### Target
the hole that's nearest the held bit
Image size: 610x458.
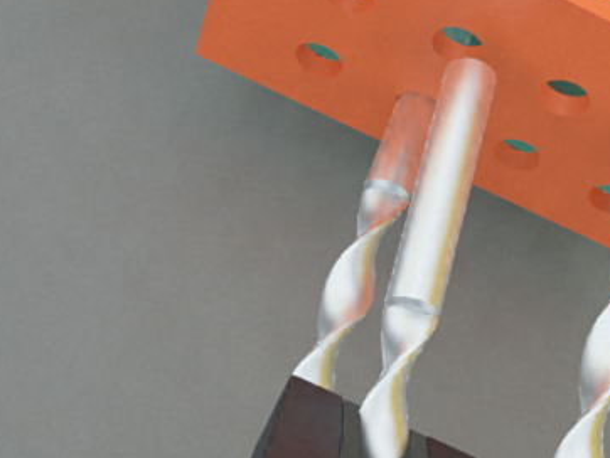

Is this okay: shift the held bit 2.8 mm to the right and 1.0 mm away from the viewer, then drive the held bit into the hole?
Not yet. That move goes the wrong way. Swing the held bit's tail end 5.0° to the left, pivoting on its leading end. Move the held bit 2.8 mm to the left and 1.0 mm away from the viewer. Then slide it straight in.
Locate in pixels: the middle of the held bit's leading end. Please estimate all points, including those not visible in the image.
(471, 71)
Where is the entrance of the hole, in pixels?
(457, 46)
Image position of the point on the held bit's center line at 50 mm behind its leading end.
(383, 422)
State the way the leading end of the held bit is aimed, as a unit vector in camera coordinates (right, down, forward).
[0.24, -0.90, 0.36]
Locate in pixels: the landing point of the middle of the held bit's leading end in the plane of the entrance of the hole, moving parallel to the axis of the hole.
(479, 49)
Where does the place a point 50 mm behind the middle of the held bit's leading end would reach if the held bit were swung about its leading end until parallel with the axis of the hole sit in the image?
(348, 407)
